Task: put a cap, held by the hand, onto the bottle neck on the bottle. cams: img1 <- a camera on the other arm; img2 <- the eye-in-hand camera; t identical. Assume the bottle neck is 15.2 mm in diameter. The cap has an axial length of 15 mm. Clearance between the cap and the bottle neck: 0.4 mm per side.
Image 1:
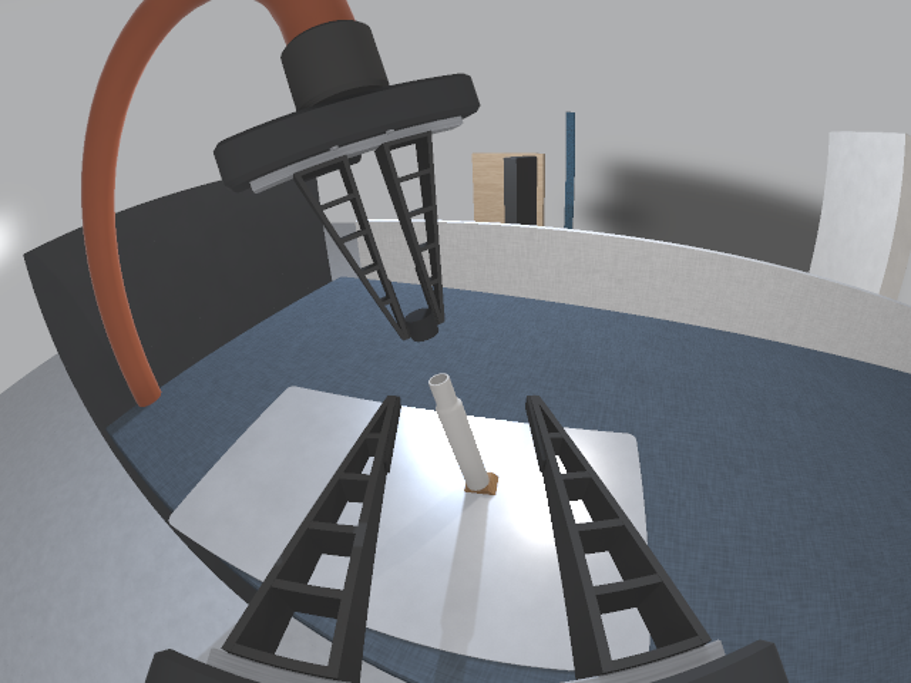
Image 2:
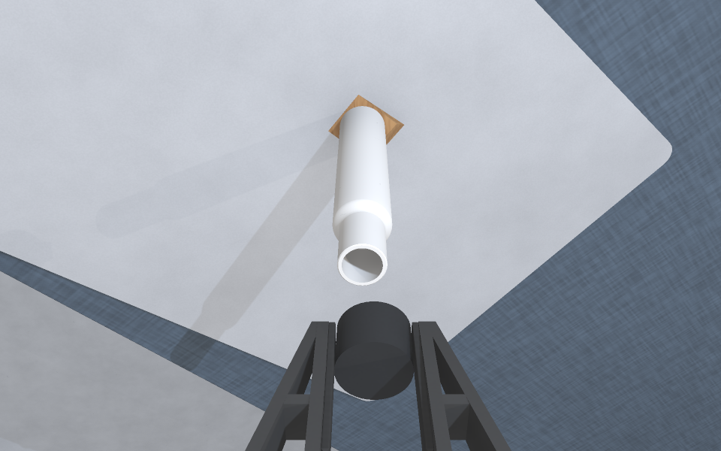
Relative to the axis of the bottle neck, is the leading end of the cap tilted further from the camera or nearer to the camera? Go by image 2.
Nearer
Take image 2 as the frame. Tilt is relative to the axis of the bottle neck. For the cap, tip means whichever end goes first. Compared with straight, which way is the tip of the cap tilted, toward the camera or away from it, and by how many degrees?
Toward the camera, 2.3°
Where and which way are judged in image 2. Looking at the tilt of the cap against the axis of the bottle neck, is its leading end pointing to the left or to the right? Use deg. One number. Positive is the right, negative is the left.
0.7
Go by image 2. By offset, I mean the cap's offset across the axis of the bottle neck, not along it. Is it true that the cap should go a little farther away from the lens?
Yes
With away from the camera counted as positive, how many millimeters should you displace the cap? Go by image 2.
3 mm
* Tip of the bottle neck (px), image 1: (438, 379)
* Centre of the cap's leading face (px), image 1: (425, 334)
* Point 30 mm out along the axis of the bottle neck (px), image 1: (424, 342)
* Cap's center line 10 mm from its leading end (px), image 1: (420, 321)
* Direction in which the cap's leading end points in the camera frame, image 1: [0.28, 0.84, 0.46]
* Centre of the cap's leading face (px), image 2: (373, 329)
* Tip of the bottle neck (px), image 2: (362, 265)
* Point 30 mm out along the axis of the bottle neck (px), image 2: (362, 329)
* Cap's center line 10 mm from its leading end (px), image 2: (373, 356)
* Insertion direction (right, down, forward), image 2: [0.00, -0.50, 0.87]
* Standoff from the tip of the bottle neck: 34 mm
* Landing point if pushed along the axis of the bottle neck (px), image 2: (372, 257)
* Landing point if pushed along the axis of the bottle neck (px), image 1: (440, 375)
